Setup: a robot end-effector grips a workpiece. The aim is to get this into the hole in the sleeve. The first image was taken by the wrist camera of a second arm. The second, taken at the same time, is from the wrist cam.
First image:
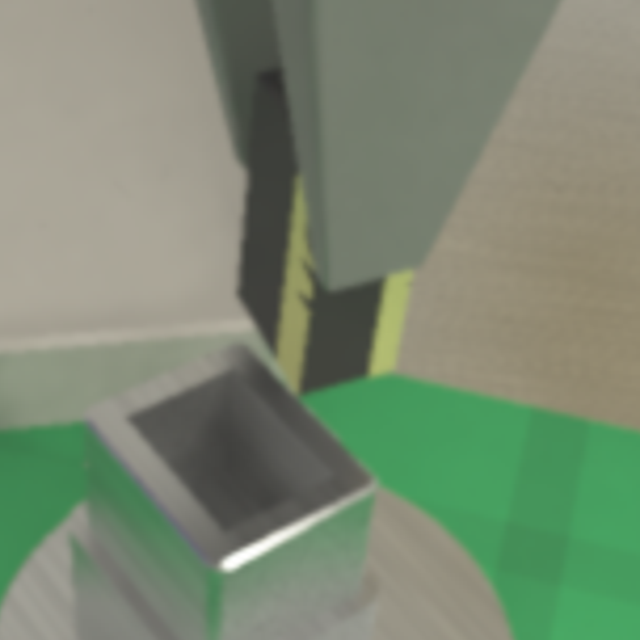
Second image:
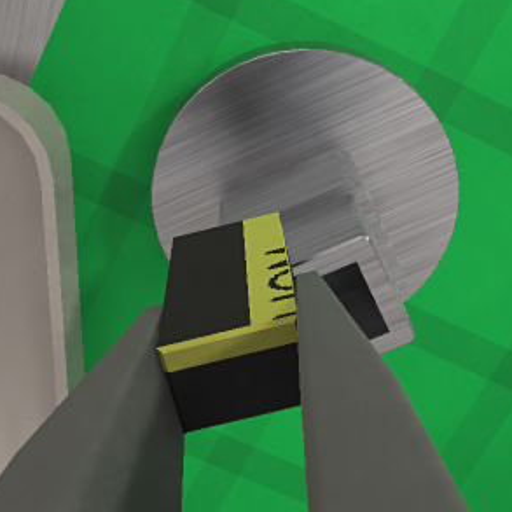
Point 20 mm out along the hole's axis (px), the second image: [333, 398]
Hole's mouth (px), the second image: [320, 319]
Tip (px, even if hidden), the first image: [313, 335]

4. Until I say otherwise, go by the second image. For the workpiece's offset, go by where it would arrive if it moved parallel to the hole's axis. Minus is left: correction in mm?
12.6 mm

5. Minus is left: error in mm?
-12.6 mm
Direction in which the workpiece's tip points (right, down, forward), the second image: [-0.03, -0.23, 0.97]
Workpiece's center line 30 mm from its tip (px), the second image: [239, 370]
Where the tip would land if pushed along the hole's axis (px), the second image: [234, 252]
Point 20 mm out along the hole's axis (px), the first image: [236, 303]
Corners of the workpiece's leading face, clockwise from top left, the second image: [177, 238], [274, 214], [290, 275], [195, 298]

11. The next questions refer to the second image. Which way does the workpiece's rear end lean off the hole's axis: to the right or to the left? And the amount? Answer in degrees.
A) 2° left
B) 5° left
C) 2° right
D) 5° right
C

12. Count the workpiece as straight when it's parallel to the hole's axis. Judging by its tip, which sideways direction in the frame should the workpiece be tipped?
Right
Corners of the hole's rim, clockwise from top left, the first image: [124, 417], [233, 367], [335, 475], [224, 532]
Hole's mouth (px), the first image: [229, 445]

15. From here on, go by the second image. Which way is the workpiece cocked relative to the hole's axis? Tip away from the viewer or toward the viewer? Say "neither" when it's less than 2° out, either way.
neither

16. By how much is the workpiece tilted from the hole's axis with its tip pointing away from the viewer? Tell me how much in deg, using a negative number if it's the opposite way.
1
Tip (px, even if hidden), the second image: [234, 257]

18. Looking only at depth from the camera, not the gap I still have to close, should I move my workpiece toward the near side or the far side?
Toward the far side.

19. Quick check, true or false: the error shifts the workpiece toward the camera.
True

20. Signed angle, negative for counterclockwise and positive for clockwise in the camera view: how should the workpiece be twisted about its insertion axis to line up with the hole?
-11°

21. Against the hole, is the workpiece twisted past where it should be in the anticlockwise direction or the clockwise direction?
clockwise
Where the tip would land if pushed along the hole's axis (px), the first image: [312, 345]
